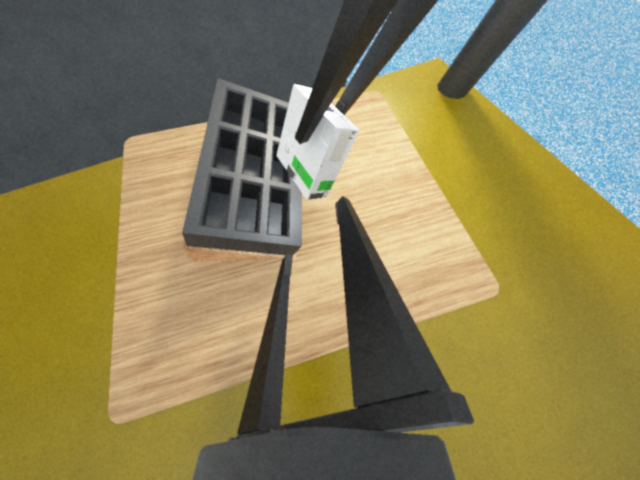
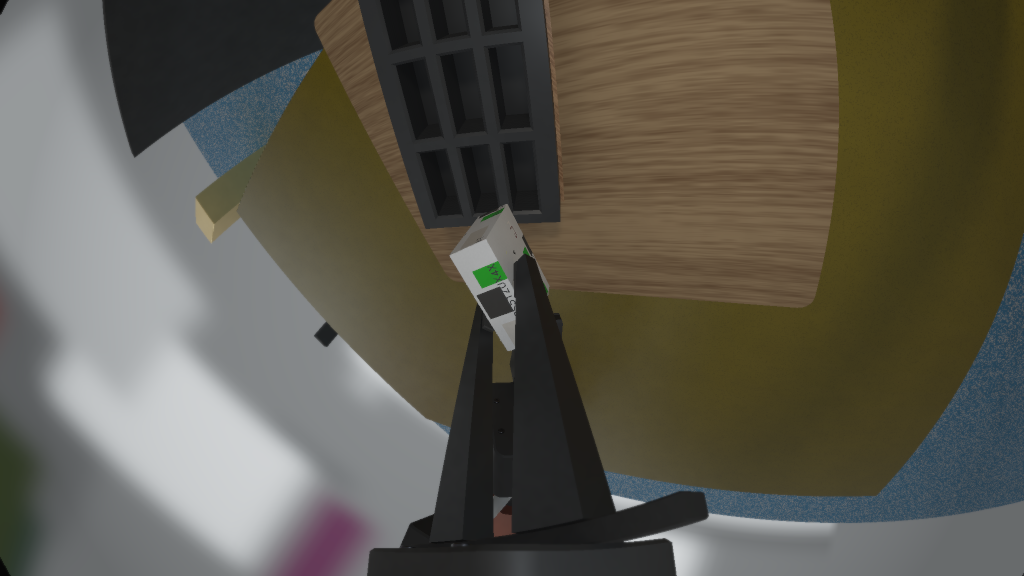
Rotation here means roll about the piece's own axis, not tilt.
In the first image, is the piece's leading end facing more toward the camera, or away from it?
away
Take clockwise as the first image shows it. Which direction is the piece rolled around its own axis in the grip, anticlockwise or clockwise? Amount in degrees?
clockwise, 25 degrees
